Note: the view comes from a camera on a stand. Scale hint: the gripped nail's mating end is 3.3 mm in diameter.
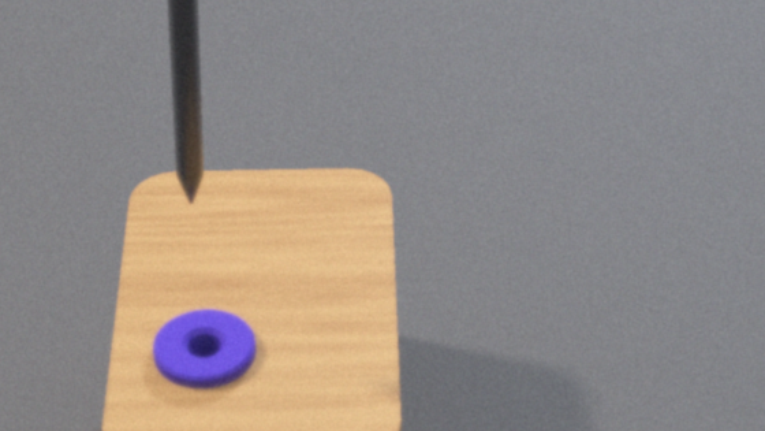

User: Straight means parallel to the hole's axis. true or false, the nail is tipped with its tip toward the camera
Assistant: false

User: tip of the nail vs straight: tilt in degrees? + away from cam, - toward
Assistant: +6°

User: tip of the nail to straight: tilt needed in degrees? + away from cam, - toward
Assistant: -6°

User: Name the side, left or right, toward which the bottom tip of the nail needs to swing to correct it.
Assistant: right

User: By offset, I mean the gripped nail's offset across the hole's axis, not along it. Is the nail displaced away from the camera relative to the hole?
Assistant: Yes

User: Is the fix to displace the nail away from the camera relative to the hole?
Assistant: No
